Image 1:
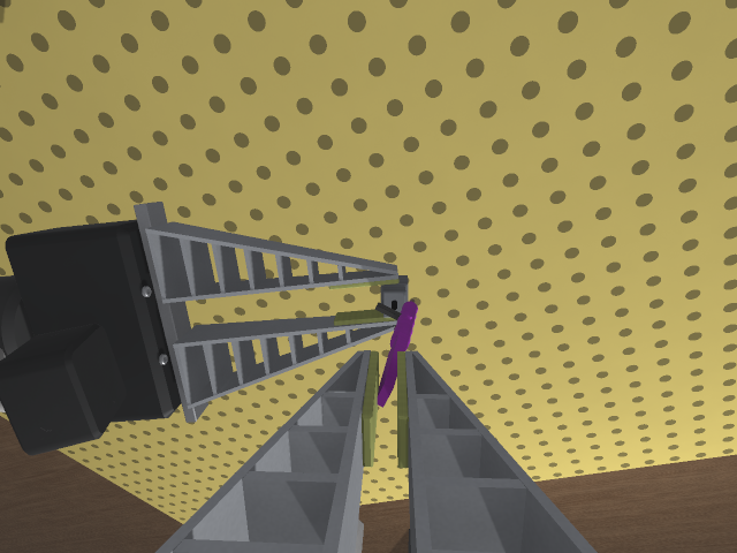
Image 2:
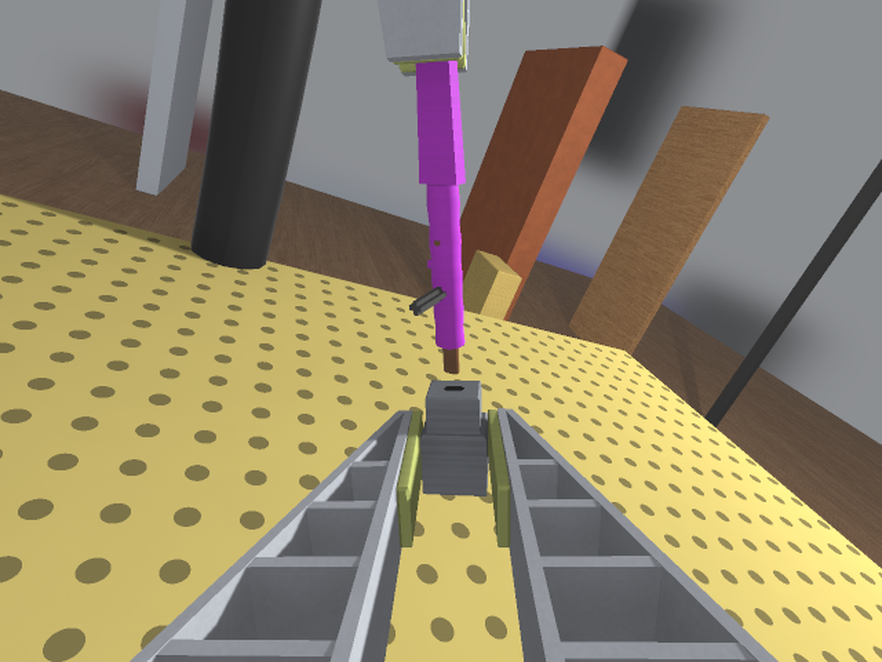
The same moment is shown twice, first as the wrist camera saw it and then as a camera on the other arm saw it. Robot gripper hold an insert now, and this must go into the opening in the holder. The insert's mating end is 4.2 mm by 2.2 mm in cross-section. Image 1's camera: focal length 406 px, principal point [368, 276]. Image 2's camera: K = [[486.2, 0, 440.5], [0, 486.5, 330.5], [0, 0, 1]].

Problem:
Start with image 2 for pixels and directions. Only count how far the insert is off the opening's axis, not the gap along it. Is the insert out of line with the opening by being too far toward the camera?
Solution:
No

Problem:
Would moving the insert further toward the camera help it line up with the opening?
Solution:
Yes

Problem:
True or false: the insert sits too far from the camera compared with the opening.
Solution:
True

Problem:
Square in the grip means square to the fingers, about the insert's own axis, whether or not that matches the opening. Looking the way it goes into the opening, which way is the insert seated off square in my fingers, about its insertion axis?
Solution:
Clockwise

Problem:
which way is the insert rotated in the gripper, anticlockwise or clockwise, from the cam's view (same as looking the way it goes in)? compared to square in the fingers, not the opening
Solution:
clockwise

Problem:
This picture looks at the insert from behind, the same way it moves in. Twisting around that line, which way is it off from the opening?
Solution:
Clockwise.

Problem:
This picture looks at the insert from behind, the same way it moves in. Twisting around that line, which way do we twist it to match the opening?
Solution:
Counterclockwise.

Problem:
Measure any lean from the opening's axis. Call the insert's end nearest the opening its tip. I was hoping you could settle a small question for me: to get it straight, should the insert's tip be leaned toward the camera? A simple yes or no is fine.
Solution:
Yes

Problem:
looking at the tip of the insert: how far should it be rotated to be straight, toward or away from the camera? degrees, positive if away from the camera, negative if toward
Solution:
-7.5°

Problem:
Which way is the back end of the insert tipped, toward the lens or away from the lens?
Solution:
Toward the lens
